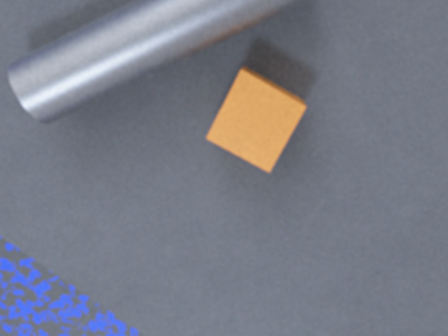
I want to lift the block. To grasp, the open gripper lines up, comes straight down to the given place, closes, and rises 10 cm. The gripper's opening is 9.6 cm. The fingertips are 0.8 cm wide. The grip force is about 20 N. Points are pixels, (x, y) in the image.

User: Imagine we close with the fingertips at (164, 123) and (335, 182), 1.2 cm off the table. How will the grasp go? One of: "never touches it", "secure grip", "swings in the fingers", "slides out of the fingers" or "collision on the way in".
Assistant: secure grip
